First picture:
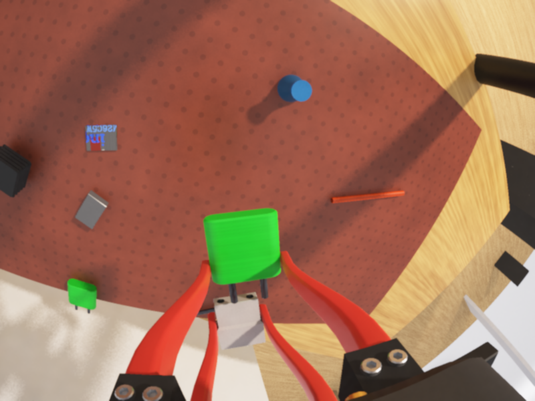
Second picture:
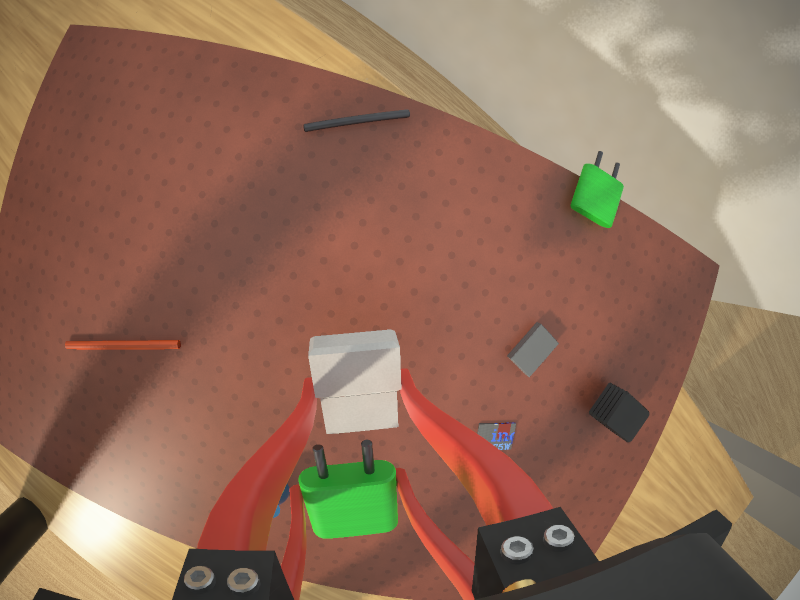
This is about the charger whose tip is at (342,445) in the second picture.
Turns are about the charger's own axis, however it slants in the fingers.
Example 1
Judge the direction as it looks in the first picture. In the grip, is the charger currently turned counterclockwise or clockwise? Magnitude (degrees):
Counterclockwise, 5°
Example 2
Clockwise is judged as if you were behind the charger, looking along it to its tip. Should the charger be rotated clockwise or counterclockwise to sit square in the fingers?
Clockwise
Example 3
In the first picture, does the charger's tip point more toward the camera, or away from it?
Away
